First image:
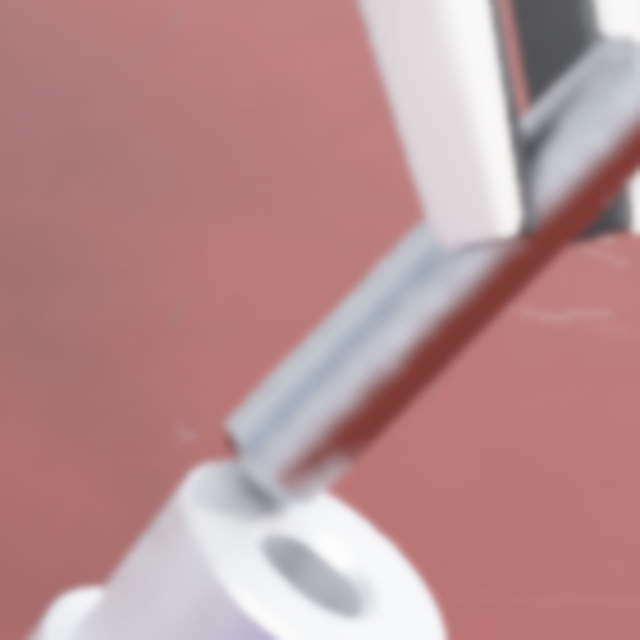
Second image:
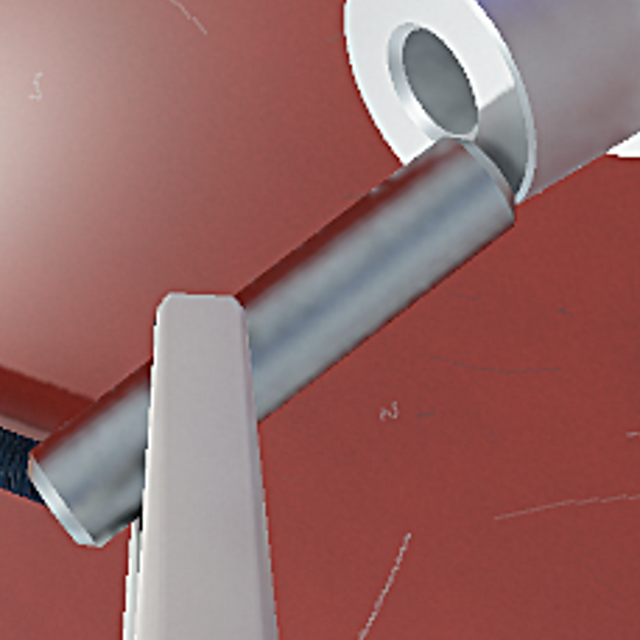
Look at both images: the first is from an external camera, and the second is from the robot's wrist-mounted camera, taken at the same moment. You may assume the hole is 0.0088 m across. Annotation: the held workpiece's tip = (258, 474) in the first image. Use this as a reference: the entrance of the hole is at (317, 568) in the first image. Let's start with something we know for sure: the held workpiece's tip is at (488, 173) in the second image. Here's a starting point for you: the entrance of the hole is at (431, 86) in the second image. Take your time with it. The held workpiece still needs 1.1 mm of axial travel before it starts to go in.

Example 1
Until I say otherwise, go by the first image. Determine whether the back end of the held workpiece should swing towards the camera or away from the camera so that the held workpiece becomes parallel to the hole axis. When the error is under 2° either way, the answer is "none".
Towards

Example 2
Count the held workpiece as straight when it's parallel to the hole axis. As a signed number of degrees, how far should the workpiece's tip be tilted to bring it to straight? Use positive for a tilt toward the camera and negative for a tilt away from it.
-17°

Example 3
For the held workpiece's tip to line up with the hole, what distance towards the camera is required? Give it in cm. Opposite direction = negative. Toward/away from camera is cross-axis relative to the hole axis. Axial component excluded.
0.37
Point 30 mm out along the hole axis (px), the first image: (568, 250)
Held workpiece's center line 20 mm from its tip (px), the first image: (460, 269)
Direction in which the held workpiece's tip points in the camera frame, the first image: [-0.70, 0.68, 0.21]
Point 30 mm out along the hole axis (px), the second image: (98, 266)
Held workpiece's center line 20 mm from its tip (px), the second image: (273, 338)
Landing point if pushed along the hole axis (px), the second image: (499, 166)
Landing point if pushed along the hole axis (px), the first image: (249, 485)
